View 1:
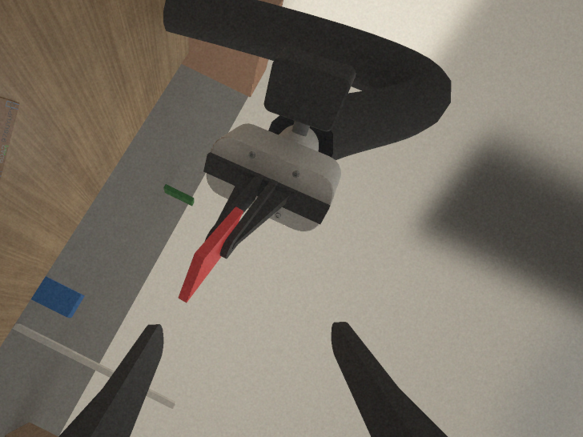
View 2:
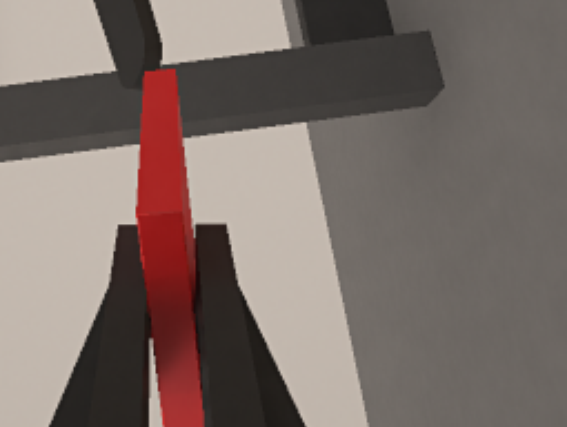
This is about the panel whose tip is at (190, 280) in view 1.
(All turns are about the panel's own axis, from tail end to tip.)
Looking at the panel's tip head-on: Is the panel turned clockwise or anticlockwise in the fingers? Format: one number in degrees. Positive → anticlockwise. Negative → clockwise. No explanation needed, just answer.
-4.9
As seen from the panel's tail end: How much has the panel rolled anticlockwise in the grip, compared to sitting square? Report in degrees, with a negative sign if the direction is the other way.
+4.9
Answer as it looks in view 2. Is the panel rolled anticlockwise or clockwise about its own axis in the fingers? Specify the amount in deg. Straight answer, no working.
4.9° anticlockwise
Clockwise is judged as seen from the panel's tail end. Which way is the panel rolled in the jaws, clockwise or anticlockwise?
Anticlockwise
